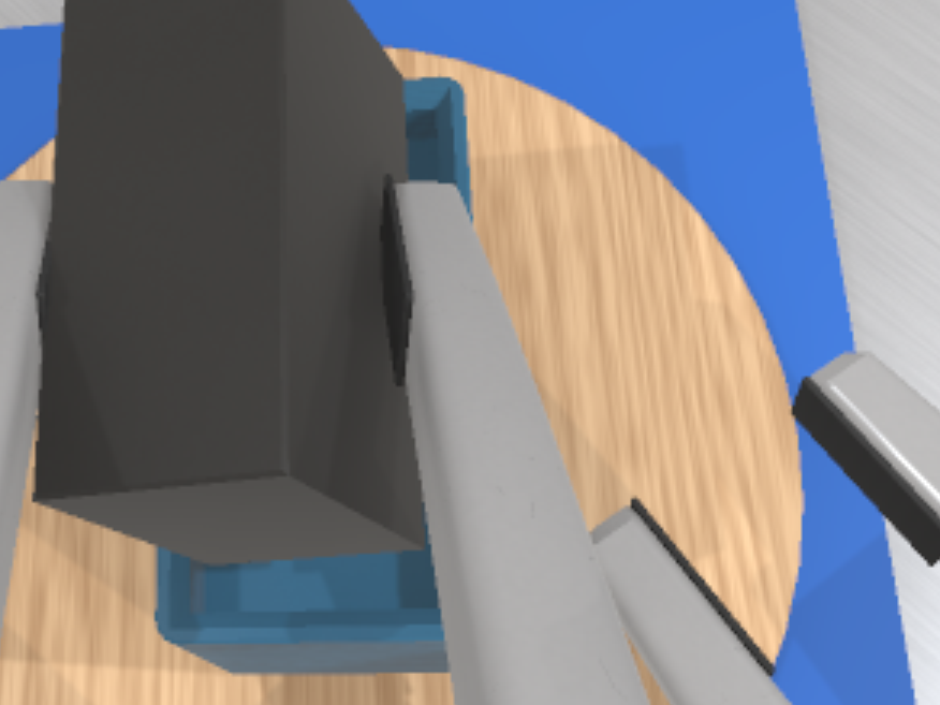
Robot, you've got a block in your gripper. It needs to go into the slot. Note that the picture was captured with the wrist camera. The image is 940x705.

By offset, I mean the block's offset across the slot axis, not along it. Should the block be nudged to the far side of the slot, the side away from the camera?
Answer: No

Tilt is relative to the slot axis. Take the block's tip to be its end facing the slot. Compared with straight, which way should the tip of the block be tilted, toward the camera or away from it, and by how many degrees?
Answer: Away from the camera, 5°

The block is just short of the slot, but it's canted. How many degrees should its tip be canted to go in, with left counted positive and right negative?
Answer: +15°

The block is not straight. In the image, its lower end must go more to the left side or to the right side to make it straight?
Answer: left
